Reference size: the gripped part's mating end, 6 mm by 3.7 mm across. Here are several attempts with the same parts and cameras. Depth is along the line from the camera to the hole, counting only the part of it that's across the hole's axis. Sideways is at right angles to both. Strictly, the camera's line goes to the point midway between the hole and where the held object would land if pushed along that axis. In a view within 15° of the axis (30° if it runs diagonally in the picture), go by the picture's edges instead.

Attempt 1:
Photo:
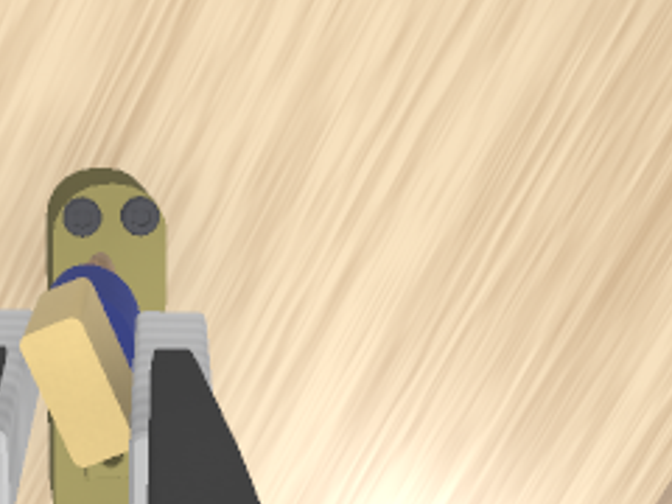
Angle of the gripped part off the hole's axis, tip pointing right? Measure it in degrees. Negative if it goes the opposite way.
+9

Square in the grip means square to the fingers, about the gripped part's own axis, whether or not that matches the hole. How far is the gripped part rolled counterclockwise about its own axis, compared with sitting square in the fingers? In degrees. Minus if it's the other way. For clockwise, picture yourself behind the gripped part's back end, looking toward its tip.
+24

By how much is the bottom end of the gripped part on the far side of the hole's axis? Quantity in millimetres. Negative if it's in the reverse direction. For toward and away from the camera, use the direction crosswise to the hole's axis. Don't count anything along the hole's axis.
-33.2

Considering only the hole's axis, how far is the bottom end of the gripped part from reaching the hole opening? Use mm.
2.4 mm

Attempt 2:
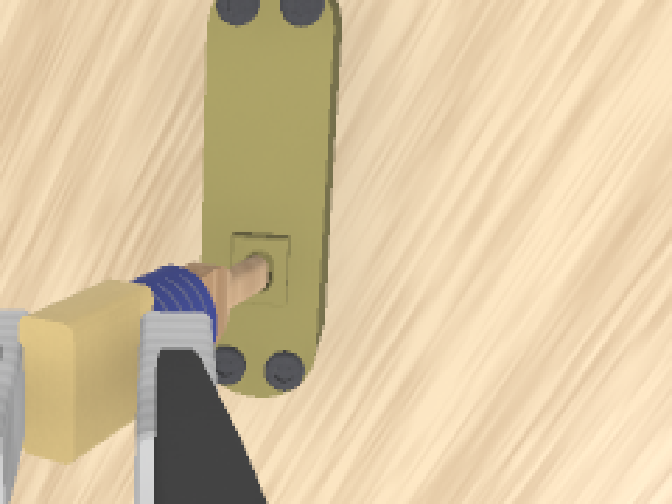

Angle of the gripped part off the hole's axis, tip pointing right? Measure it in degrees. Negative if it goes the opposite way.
+14

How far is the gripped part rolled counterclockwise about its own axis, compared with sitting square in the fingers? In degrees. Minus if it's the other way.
0

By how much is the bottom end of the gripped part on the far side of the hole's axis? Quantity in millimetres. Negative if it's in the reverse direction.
0.0

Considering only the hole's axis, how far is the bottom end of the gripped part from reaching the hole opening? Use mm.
0.6 mm

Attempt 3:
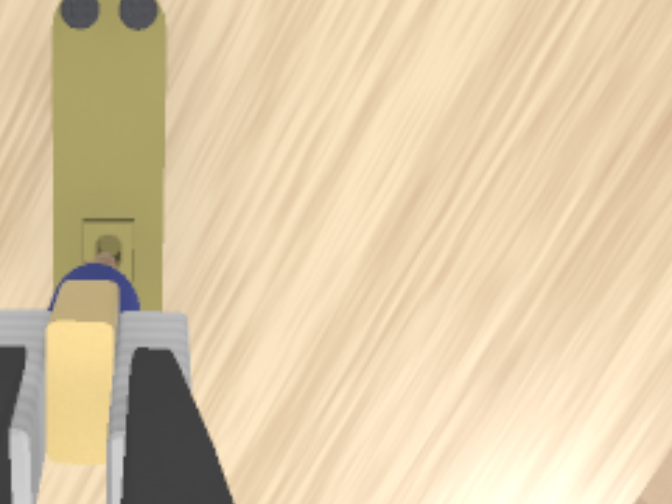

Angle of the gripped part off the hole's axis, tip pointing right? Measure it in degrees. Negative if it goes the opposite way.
0

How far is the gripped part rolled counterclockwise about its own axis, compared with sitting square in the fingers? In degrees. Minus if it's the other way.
0

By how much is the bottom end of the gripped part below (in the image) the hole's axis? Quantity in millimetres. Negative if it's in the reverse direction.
0.0

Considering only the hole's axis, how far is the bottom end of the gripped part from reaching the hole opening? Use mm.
Can't tell exactly when looking along the axis: probably 0 to 15 mm. A side view would help.

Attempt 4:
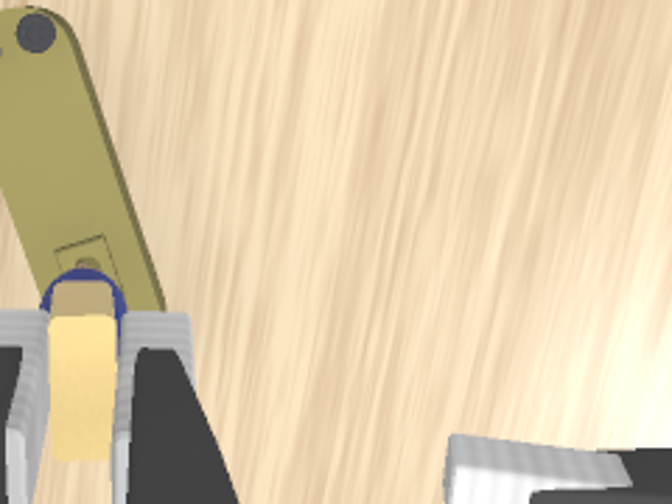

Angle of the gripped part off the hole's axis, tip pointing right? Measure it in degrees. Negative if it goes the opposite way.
-4

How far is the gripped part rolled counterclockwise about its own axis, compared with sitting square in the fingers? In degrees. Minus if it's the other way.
+1

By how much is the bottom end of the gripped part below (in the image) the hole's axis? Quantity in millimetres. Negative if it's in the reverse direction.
-1.3

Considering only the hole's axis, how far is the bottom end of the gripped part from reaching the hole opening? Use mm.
Can't tell exactly when looking along the axis: probably 0 to 12 mm. A side view would help.

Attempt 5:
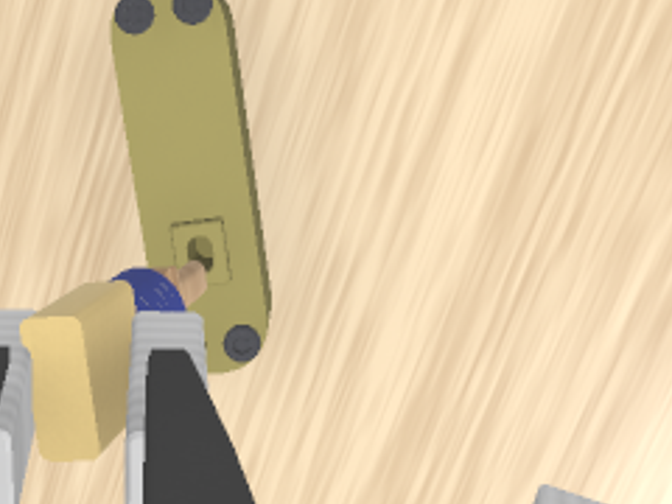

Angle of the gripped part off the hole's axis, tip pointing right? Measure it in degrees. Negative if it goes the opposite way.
+9

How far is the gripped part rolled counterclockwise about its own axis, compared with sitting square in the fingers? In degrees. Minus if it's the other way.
+9

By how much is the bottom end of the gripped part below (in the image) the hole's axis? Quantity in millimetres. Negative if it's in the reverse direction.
+1.7

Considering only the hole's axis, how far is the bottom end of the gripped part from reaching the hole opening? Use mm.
Can't tell exactly when looking along the axis: probably 0 to 13 mm. A side view would help.
